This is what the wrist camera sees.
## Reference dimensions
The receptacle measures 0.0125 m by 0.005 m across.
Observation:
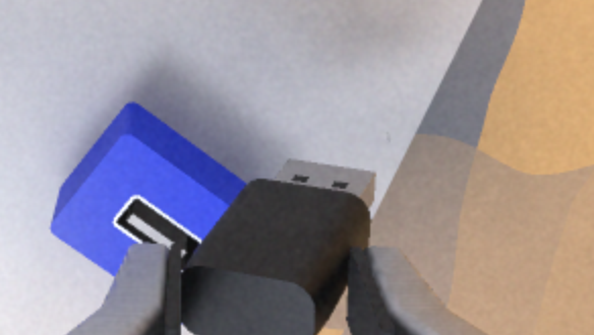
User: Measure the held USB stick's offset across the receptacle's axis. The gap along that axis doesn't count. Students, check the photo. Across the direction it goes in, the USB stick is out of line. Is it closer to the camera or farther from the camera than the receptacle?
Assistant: Closer
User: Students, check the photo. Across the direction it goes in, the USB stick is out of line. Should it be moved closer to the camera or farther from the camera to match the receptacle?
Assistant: Farther
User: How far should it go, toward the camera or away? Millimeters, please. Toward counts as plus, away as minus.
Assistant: -10.3 mm
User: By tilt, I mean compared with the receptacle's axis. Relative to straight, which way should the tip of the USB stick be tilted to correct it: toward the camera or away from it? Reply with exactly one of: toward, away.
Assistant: away
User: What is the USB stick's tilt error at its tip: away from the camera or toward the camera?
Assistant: The tip is off by 3° toward the camera.
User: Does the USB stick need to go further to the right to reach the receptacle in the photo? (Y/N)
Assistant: N
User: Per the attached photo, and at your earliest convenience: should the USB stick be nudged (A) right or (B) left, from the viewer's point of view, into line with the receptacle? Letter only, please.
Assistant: B
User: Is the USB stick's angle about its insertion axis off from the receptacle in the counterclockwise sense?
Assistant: Yes.
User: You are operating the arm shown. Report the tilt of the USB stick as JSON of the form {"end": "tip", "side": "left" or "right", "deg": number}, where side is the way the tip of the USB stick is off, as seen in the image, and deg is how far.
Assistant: {"end": "tip", "side": "right", "deg": 20}
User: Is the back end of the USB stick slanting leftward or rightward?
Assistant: It slants leftward.
